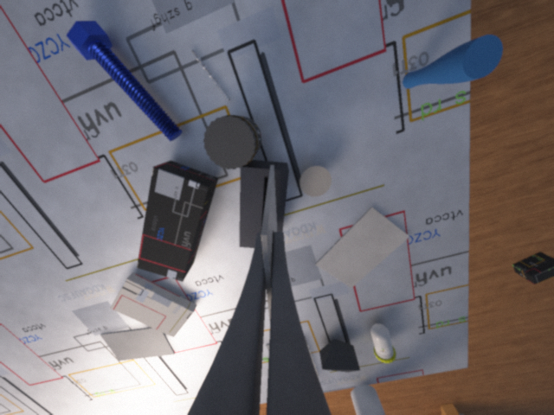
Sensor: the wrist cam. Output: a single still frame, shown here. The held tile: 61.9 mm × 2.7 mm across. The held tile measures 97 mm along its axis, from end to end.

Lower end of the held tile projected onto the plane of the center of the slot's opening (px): (274, 196)
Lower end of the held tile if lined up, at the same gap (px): (264, 211)
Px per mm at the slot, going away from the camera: 1.0
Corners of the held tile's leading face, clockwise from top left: (270, 164), (273, 164), (277, 227), (274, 227)
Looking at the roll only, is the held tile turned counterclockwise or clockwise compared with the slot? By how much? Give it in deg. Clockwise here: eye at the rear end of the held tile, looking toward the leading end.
Counterclockwise, 7°
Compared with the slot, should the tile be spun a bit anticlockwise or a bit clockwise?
clockwise
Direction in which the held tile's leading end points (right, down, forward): [0.02, -0.49, 0.87]
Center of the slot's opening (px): (264, 209)
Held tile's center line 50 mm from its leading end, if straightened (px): (272, 223)
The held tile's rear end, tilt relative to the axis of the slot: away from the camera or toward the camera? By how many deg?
Away, 7°
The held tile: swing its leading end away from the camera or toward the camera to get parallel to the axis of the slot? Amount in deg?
Away, 7°
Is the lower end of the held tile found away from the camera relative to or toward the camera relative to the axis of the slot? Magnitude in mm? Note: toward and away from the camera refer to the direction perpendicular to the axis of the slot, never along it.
Toward, 13.6 mm
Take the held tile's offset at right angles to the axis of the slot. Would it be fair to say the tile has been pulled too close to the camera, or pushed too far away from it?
pulled
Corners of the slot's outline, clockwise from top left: (264, 176), (268, 176), (264, 238), (260, 238)
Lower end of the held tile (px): (274, 198)
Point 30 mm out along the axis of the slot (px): (262, 223)
